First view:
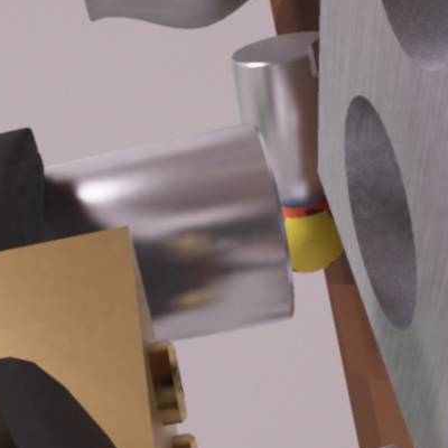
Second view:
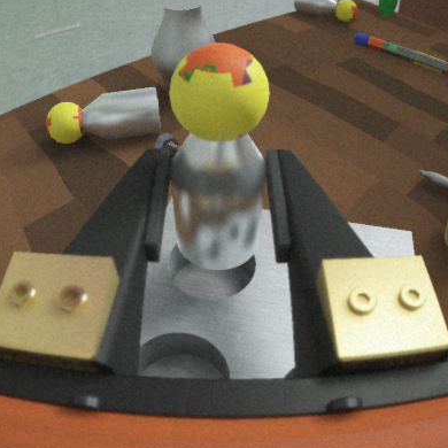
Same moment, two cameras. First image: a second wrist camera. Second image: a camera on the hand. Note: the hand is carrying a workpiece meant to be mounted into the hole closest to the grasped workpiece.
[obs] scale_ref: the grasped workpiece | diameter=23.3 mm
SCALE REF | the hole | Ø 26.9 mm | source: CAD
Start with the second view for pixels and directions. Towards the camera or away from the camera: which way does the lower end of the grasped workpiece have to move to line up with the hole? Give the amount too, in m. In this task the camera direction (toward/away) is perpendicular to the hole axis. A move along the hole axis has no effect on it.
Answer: 0.0002 m towards
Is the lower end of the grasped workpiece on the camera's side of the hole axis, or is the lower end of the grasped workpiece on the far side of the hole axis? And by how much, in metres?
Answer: 0.0002 m to the far side
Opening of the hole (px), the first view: (376, 213)
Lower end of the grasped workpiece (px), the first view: (272, 221)
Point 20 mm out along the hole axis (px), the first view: (200, 248)
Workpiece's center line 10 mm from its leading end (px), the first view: (185, 238)
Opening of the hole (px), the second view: (211, 262)
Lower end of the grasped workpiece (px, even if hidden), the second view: (217, 237)
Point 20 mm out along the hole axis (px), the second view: (211, 218)
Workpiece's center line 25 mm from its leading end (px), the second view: (218, 171)
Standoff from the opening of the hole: 0.0115 m
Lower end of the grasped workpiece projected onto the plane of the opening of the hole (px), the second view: (217, 261)
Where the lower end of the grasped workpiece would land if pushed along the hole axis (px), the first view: (376, 200)
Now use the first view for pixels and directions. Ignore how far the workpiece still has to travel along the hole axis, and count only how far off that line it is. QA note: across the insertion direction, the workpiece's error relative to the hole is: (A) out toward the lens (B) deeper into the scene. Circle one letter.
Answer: A
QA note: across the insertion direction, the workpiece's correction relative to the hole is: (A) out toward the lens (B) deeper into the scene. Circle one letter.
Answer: B
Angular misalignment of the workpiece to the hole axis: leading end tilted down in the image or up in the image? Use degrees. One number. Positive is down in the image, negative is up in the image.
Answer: 0
